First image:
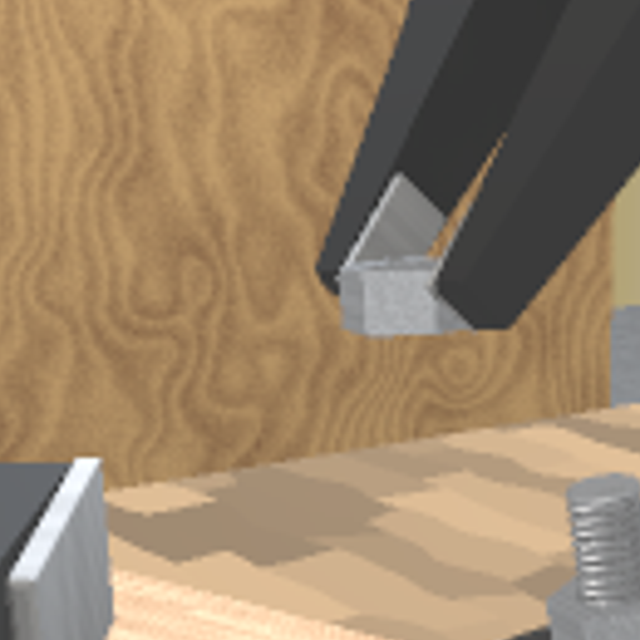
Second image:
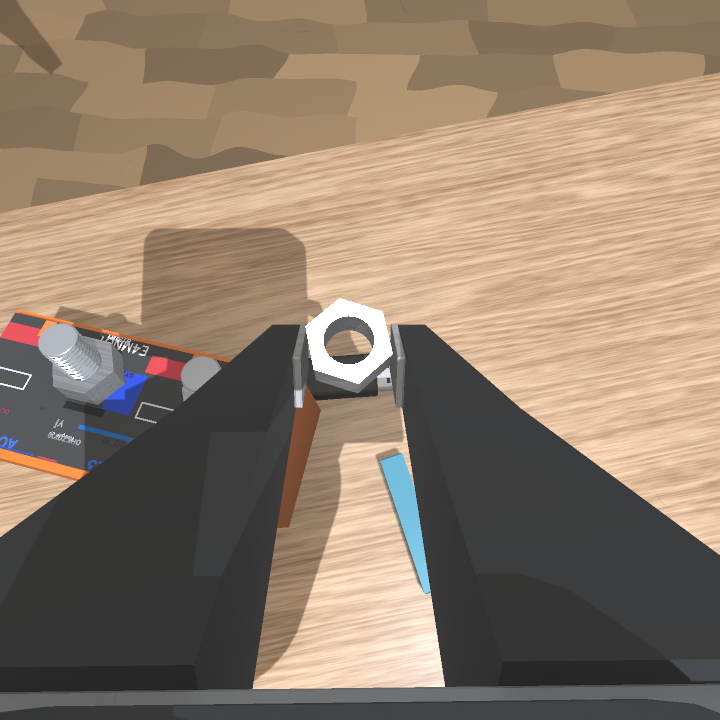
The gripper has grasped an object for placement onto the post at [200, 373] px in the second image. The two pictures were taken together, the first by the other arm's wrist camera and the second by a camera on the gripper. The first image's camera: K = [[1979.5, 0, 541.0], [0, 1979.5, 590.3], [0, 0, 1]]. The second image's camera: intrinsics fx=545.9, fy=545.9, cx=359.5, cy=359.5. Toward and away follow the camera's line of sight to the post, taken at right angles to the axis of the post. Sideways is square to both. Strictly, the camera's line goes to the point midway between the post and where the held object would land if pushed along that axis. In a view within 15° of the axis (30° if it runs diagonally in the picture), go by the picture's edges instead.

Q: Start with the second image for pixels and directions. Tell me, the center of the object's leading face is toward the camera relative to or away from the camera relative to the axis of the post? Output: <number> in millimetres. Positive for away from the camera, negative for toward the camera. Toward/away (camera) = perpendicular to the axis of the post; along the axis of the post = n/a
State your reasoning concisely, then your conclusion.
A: The second image: leading end at [348, 352], post at [200, 373]
The first image: leading end at [410, 328], post at [603, 486]
Let g be the gap along the axis, d the offset away from the second image's camera, and s the offset to the right in the second image
s ≈ 39.9 mm
In the second image it looks -14.5 mm out along the axis: 0.5 g + 0.84 d - 0.21 s = -14.5
In the first image it looks 29.6 mm out along the axis: 0.94 g - 0.3 d + 0.15 s = 29.6
Solving: g = 19.2 mm, d = -18.7 mm
Answer: -18.7
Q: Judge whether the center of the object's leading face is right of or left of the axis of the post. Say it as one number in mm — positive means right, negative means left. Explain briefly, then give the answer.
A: Leading end at [348, 352], post at [200, 373]
Gap along the axis ≈ 19.3 mm
Pushed straight on, it lands at [350, 383]
Its miss has a component of 138.9 px right
Scale that way ≈ 3.48 px/mm
Offset = 138.9 / 3.48 = 39.9 mm
Answer: 39.9
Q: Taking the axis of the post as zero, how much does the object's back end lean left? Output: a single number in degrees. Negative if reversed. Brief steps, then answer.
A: Leading end at [348, 352]
10 mm back along its center line: [348, 340]
If it were straight, that would be at [348, 333]
The difference has a component of 1.7 px left
At about 4.1 px/mm, that's 1.7 / 4.1 = 0.4 mm
Its back end leans asin(0.4 / 10) = 2° that way, so its leading end points right
Answer: 2
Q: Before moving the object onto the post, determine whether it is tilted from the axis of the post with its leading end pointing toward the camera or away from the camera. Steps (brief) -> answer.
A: If it were straight, the object would be seen about 27° from end-on
It's seen about 17° from end-on
Its back end leans 27 - 17 = 10° toward the camera, so its leading end points away from the camera
Answer: away
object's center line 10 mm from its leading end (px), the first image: [407, 265]
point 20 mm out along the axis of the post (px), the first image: [585, 357]
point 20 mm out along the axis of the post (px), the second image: [179, 340]
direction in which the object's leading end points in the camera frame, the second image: [-0.02, 0.29, 0.96]
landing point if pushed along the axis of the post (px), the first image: [429, 440]
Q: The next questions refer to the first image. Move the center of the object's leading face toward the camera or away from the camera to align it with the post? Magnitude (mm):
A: toward, 35.7 mm
